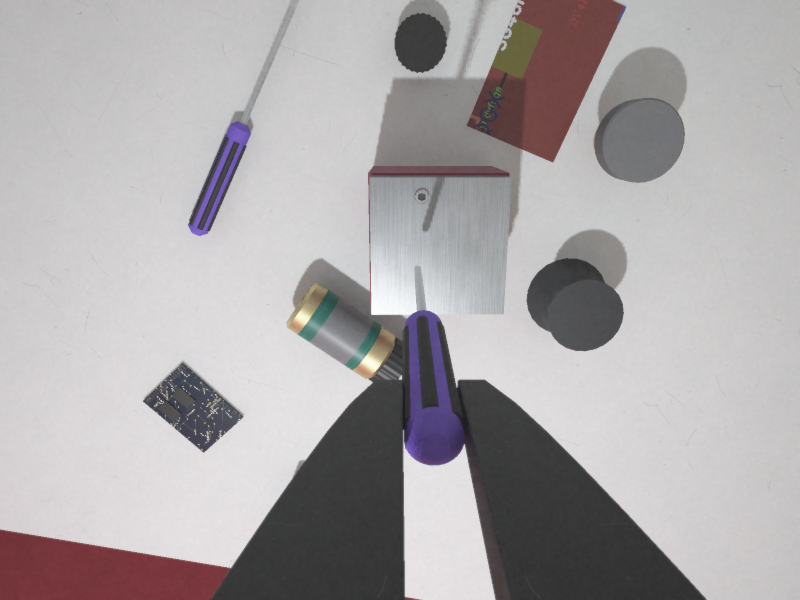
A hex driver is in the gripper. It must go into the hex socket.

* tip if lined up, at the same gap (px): (423, 202)
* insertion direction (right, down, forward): [0.00, -0.30, 0.96]
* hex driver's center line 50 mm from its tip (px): (420, 301)
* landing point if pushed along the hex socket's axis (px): (416, 258)

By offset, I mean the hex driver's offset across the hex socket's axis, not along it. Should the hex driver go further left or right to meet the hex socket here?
right

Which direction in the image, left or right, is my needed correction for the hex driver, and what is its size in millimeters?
Right, 2.2 mm
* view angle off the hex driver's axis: 13.6°

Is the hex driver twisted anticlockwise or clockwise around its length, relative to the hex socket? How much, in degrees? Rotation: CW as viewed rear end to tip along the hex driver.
Hard to tell from this view: probably between 28.0° clockwise and 4.0° anticlockwise. I'd look again from closer, or from another side.
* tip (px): (417, 268)
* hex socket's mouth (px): (421, 196)
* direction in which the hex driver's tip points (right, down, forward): [0.01, -0.29, 0.96]

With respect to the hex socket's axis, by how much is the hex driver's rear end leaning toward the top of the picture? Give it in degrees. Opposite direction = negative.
0.5

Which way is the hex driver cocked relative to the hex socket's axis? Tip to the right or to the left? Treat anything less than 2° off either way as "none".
none
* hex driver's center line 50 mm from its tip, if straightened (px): (421, 303)

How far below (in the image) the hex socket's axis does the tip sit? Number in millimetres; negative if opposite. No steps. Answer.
29.1

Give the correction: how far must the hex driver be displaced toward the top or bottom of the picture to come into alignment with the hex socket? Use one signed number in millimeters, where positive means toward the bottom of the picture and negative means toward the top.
-29.1 mm
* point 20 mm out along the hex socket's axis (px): (423, 202)
